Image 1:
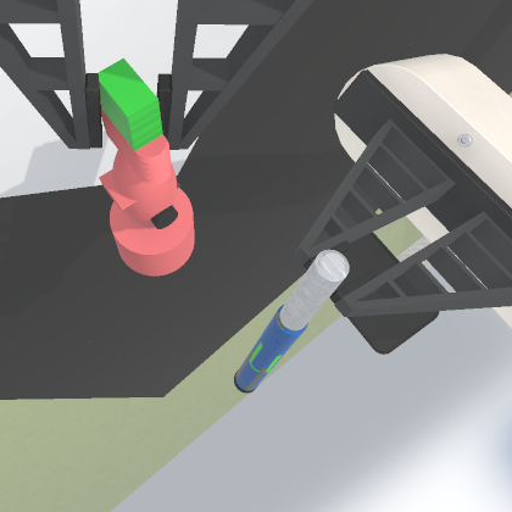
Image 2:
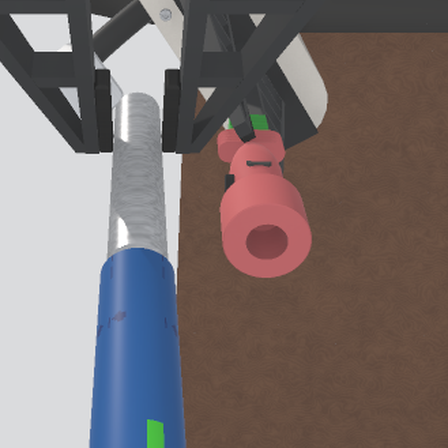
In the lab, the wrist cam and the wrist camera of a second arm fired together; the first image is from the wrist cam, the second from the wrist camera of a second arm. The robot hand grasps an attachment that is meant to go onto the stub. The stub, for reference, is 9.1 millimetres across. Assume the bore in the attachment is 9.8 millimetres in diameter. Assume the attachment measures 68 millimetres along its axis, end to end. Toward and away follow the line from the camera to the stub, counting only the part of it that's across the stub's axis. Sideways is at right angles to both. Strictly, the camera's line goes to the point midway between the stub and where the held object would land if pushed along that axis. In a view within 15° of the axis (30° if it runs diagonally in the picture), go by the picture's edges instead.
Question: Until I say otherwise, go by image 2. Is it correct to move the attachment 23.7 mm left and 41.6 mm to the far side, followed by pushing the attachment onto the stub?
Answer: No. That move goes the wrong way. Swing the attachment's tail end 3° left and 6° to the near side, pivoting on its leading end. Shift the attachment 23.7 mm left and 41.6 mm to the near side. Then push it straight on.
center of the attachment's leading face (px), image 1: (155, 239)
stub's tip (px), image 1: (333, 263)
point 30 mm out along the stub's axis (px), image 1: (369, 215)
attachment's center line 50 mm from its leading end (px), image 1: (136, 141)
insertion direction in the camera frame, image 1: [-0.01, 0.52, 0.86]
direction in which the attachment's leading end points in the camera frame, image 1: [0.11, 0.52, 0.85]
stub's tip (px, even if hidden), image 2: (137, 108)
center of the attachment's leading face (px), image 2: (267, 242)
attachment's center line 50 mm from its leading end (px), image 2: (250, 148)
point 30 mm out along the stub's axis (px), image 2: (137, 49)
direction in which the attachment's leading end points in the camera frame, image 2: [-0.07, 0.43, -0.90]
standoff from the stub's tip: 2.9 mm
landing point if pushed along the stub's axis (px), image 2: (268, 250)
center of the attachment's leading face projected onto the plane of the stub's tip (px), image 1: (155, 243)
